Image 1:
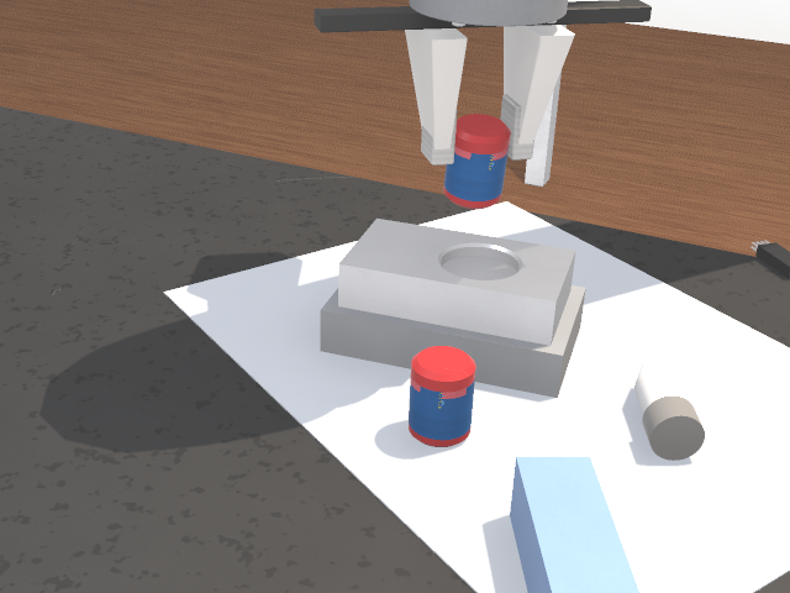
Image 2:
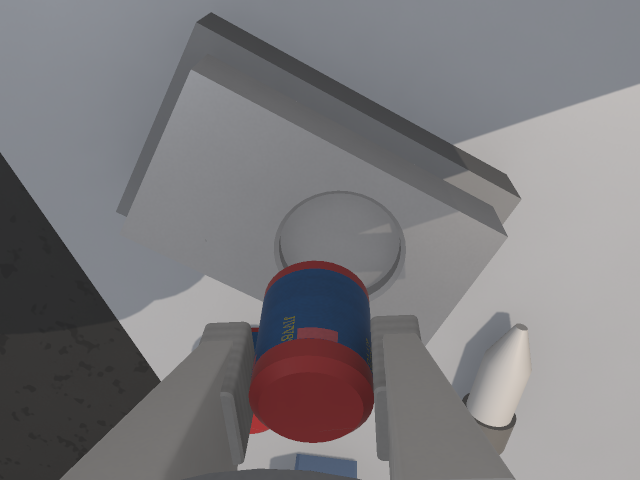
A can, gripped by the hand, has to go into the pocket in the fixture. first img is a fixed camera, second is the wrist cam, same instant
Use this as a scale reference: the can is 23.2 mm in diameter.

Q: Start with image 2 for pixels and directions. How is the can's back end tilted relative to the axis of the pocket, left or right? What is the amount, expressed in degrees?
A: 1° right
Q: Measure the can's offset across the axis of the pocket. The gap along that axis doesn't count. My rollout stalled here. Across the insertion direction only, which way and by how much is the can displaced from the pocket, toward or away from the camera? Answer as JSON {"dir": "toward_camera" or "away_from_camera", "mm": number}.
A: {"dir": "toward_camera", "mm": 2.8}
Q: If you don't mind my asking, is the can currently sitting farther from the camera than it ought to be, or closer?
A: closer
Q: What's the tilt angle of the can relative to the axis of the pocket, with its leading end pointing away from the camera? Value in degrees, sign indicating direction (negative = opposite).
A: -8
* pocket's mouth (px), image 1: [480, 261]
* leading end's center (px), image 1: [471, 196]
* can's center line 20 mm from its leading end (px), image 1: [477, 152]
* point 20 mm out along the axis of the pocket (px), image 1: [483, 216]
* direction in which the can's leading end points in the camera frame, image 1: [-0.07, 0.81, 0.59]
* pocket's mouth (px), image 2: [339, 252]
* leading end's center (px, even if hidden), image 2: [316, 297]
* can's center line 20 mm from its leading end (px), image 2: [313, 362]
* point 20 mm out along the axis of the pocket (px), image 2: [338, 291]
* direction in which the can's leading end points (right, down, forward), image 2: [0.03, -0.57, 0.82]
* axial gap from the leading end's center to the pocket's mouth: 27.5 mm
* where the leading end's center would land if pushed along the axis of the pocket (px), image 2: [321, 241]
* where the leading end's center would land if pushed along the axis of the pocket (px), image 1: [467, 258]
